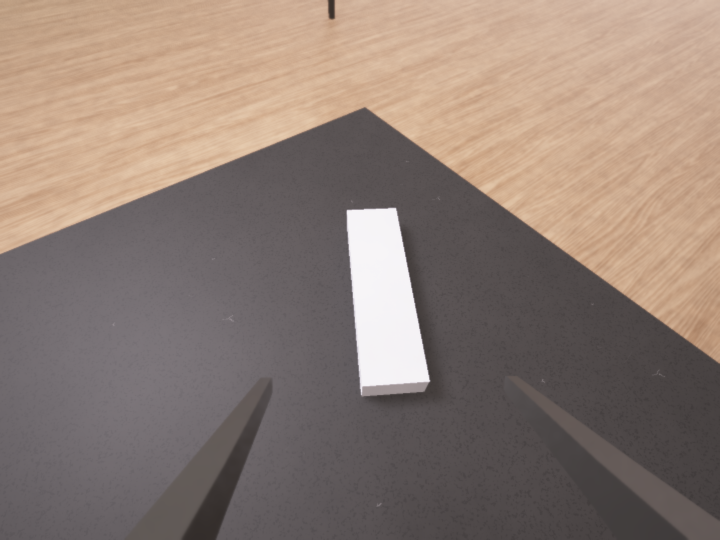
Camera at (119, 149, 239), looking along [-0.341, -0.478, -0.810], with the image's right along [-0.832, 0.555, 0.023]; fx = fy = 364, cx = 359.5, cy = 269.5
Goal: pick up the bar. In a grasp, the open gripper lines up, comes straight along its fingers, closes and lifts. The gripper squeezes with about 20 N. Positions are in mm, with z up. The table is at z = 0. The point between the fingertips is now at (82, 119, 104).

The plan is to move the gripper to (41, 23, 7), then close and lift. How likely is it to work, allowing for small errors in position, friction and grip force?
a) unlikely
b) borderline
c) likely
a
